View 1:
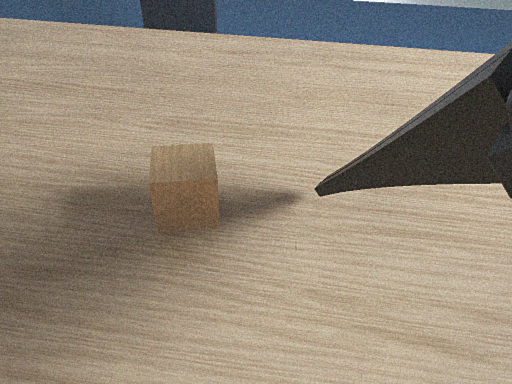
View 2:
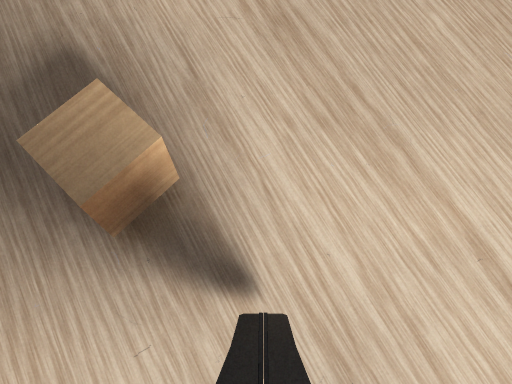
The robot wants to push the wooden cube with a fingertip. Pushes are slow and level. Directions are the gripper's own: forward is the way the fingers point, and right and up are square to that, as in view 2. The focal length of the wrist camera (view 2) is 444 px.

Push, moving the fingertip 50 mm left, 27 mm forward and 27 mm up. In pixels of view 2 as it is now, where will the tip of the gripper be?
[99, 189]

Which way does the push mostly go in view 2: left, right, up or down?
left

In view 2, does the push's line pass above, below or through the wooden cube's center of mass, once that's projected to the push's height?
Below it

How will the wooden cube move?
It slides, and turns clockwise by about 35° (seen from above).
